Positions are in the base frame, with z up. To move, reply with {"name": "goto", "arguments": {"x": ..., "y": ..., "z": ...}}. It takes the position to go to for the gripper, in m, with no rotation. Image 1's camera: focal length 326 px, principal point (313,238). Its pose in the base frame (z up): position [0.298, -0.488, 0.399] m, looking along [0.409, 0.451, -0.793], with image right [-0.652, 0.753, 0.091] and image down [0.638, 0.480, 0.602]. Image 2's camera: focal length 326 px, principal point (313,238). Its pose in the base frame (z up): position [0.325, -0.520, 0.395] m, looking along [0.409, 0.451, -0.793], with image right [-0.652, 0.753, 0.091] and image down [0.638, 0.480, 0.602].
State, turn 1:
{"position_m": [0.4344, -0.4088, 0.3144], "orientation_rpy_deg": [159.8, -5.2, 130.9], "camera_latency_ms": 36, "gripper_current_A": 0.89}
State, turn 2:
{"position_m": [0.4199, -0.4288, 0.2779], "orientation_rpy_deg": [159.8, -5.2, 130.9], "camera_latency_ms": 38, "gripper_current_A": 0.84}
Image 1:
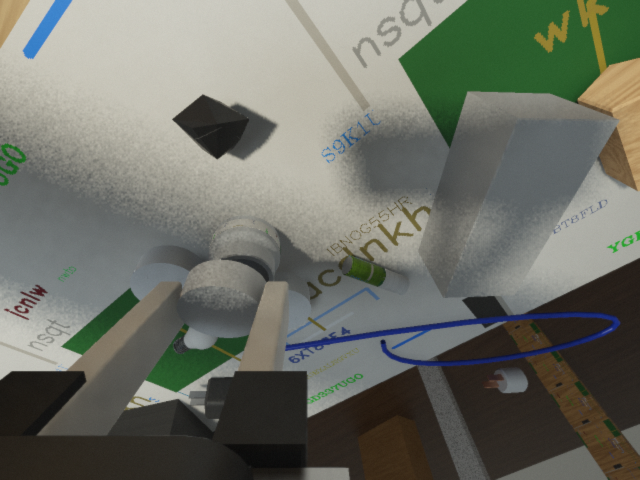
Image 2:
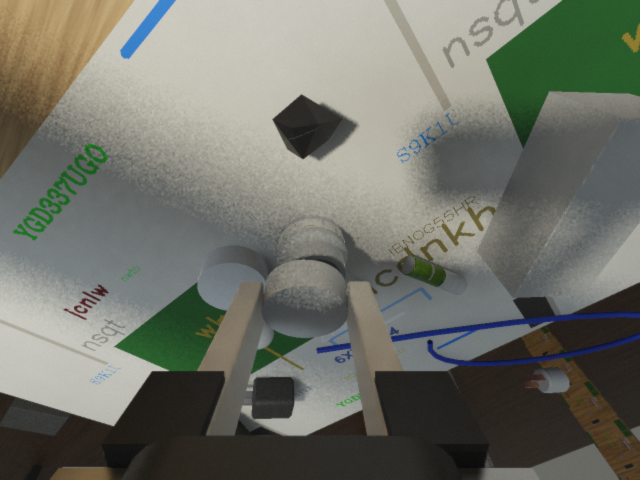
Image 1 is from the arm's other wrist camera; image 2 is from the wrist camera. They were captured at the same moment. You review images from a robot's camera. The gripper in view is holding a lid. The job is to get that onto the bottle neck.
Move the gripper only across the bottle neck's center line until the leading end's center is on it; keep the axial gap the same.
{"name": "goto", "arguments": {"x": 0.4187, "y": -0.4214, "z": 0.2779}}
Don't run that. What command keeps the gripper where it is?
{"name": "goto", "arguments": {"x": 0.4199, "y": -0.4288, "z": 0.2779}}
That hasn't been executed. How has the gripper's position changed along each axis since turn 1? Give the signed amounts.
[-0.0145, -0.0200, -0.0365]
